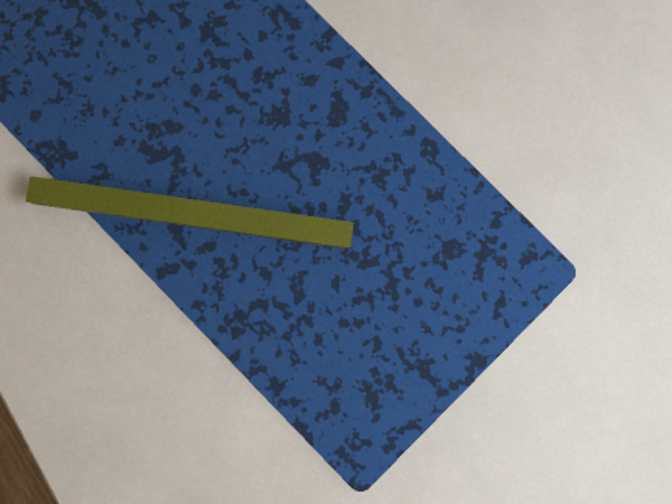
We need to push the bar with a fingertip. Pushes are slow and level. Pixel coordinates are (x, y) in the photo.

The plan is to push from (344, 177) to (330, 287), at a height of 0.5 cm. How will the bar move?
It slides, and turns clockwise by about 20° (seen from above).
